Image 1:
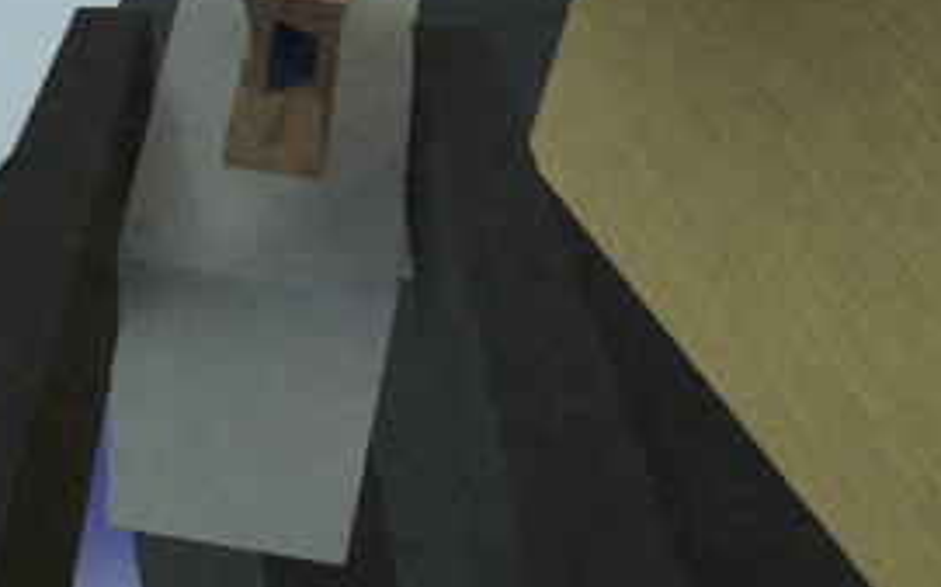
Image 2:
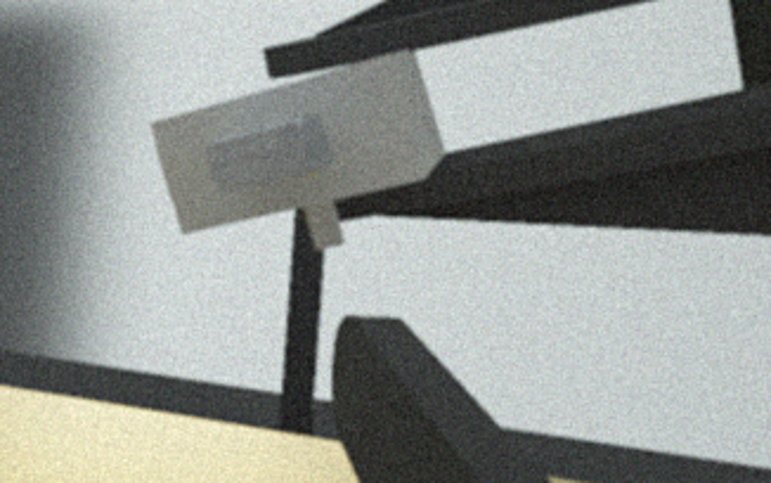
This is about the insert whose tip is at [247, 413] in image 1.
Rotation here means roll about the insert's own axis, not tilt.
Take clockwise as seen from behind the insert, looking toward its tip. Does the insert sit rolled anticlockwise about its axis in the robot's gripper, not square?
no

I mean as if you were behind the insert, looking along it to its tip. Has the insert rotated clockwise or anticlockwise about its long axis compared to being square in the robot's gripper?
clockwise

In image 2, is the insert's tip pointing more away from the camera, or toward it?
toward

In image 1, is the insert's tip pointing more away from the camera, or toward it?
away
